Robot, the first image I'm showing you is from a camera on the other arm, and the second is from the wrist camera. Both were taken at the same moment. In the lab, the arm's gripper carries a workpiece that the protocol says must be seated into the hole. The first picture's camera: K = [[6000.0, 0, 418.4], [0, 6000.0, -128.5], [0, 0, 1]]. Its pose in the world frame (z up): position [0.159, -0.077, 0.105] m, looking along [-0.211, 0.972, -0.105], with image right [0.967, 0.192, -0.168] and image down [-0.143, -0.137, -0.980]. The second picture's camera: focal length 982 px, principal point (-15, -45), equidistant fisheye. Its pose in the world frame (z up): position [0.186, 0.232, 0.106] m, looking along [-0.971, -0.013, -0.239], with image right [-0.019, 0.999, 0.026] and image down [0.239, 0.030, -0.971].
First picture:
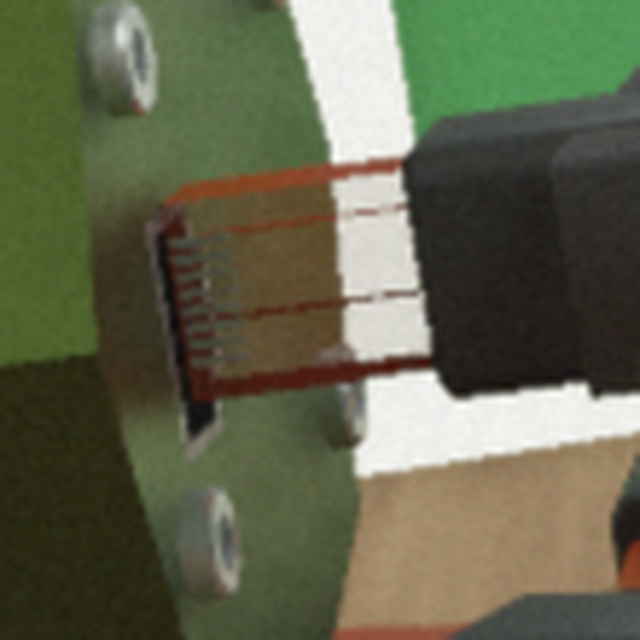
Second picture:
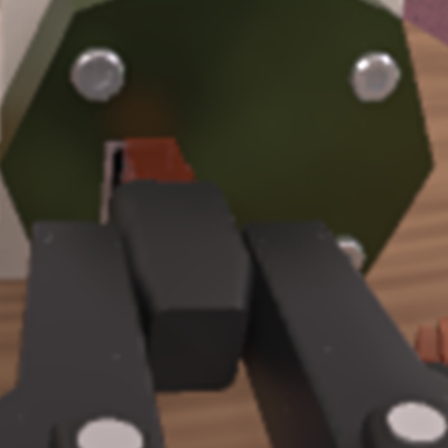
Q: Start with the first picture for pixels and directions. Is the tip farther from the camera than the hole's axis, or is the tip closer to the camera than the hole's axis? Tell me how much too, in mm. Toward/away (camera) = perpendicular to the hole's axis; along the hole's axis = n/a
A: 0.8 mm farther
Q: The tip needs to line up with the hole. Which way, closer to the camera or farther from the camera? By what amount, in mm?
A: 0.8 mm closer
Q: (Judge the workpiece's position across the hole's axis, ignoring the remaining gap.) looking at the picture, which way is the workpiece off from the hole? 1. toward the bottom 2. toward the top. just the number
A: 2
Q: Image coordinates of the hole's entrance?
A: (184, 328)
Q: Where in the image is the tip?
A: (186, 292)
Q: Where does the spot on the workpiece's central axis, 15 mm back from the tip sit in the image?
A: (438, 259)
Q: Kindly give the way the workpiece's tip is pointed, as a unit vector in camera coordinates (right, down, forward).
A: [-0.97, 0.14, 0.21]
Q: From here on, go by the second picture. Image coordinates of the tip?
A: (146, 177)
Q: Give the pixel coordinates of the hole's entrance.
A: (136, 189)
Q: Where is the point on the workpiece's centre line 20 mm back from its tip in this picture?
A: (168, 254)
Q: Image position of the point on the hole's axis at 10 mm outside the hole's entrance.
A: (146, 225)
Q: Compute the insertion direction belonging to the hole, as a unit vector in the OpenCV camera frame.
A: [0.02, -0.24, 0.97]
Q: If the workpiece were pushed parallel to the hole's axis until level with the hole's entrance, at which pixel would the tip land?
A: (145, 176)
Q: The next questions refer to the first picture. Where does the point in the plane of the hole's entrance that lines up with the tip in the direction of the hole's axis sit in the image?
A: (183, 293)
